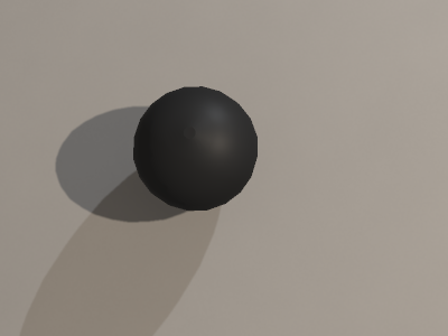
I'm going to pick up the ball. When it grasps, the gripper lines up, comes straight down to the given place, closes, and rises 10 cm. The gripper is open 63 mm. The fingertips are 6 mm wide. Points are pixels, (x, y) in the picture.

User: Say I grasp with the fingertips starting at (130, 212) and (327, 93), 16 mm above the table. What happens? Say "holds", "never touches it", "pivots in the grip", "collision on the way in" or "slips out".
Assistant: holds
